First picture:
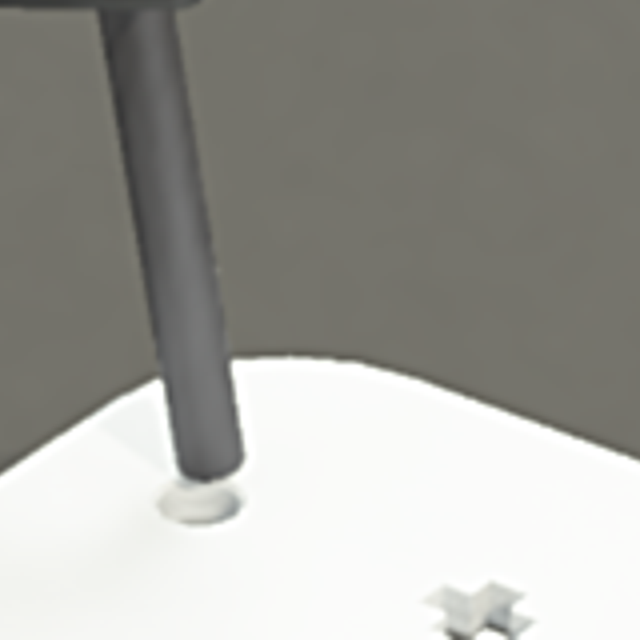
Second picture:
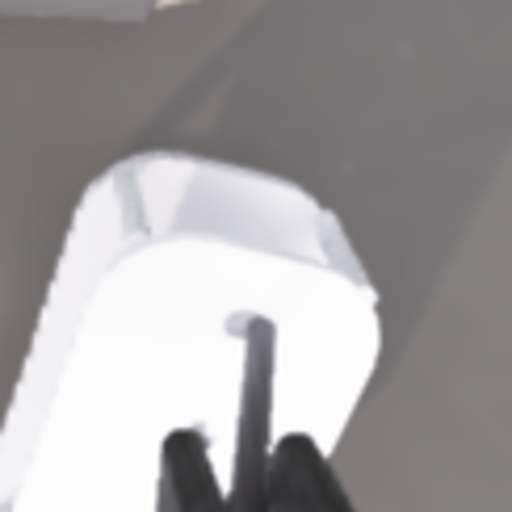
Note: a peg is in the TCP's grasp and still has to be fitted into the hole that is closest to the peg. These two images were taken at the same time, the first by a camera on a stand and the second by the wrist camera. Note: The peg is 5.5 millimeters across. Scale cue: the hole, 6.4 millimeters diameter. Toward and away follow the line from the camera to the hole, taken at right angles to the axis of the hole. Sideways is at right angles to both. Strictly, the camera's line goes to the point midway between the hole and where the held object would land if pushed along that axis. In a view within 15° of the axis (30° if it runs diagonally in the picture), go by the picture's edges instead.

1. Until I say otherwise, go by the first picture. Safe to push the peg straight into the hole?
No. Tilt the peg's rear end 8.4° right and 11.1° to the far side, pivoting on its leading end. Move the peg 1 mm left and 3 mm to the near side. Then push it straight in.
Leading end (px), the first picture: (211, 458)
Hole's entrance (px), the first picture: (199, 500)
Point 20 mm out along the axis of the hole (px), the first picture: (204, 261)
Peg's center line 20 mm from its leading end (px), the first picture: (176, 250)
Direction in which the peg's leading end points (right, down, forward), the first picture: [0.11, 0.87, 0.48]
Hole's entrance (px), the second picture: (242, 325)
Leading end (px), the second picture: (262, 329)
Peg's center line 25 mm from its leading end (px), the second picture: (255, 405)
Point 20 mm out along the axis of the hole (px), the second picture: (264, 392)
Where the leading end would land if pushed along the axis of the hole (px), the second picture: (260, 324)
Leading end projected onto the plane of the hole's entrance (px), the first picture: (210, 480)
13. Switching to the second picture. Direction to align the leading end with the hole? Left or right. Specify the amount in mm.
Left, 3 mm
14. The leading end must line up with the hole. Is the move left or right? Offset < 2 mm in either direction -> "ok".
Left
